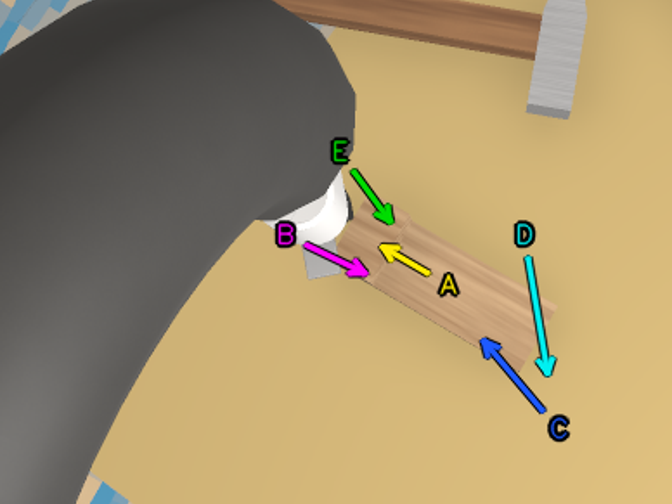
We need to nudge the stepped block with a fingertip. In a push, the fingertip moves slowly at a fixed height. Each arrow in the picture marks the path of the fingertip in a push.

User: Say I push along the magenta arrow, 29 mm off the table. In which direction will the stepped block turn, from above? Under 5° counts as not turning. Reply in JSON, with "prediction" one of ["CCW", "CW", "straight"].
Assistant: {"prediction": "CCW"}
